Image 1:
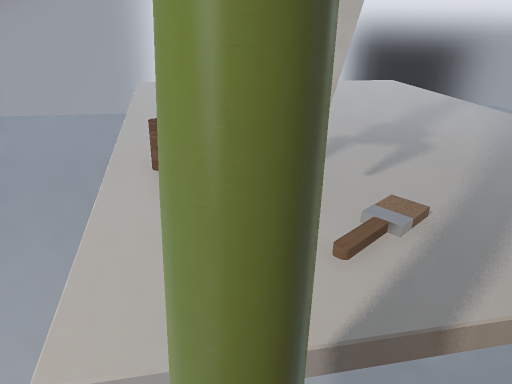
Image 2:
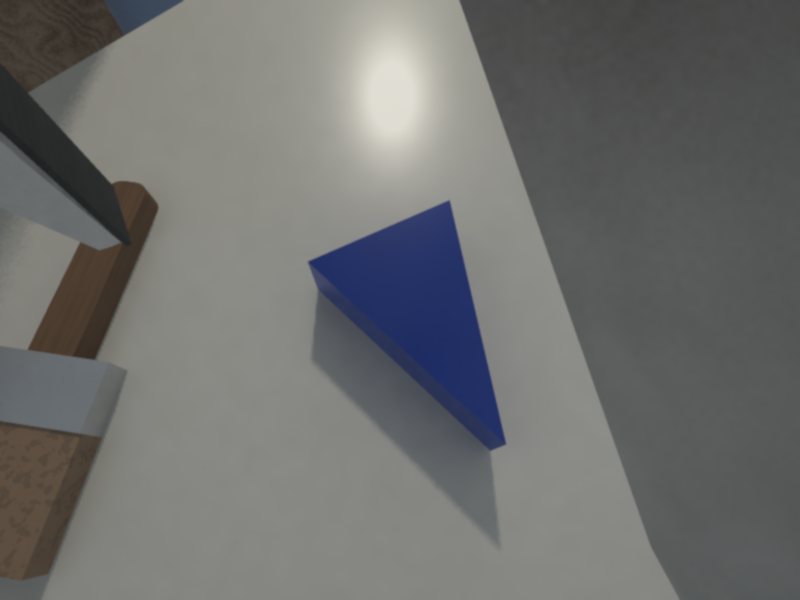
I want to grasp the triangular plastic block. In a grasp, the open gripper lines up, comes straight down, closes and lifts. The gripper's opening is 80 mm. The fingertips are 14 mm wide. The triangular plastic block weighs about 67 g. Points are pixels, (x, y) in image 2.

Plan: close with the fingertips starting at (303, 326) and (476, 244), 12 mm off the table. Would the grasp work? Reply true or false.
true
